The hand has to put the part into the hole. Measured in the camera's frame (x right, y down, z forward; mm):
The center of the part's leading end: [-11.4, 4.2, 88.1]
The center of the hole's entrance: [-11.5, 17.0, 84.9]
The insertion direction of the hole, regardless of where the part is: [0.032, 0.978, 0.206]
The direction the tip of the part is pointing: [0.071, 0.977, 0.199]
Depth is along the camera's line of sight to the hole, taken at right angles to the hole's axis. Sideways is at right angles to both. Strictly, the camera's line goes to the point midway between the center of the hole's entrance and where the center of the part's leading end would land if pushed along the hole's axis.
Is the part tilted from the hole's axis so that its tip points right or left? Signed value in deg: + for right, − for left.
2
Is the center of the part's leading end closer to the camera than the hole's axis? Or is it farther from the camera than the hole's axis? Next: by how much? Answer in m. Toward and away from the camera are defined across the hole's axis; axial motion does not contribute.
farther, 0.0056 m
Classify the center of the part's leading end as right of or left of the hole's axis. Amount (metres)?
right, 0.0013 m
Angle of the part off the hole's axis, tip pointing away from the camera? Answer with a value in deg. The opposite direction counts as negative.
-1
